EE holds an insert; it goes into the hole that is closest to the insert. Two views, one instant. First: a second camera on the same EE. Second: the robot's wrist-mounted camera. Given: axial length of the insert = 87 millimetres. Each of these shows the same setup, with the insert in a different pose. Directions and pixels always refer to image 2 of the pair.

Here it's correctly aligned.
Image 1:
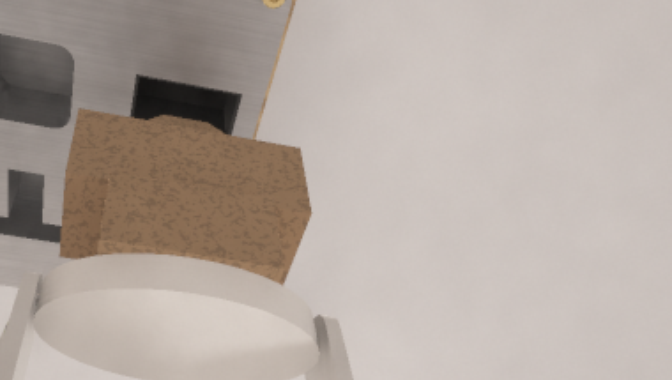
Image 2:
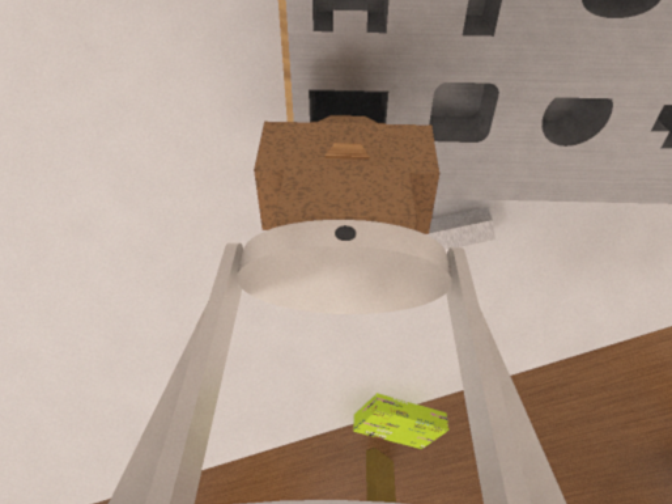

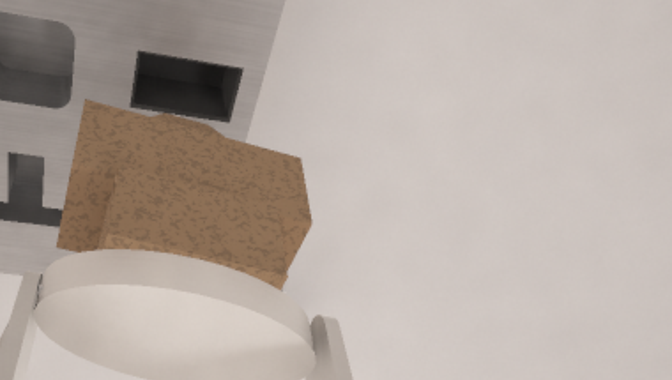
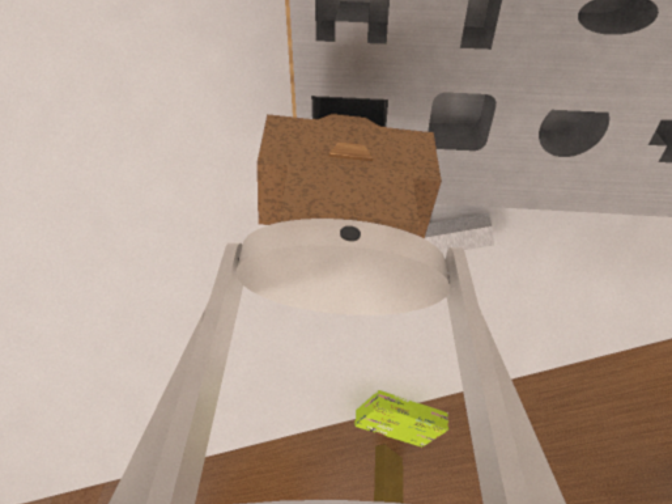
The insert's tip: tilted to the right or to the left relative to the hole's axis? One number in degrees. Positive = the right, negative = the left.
-3
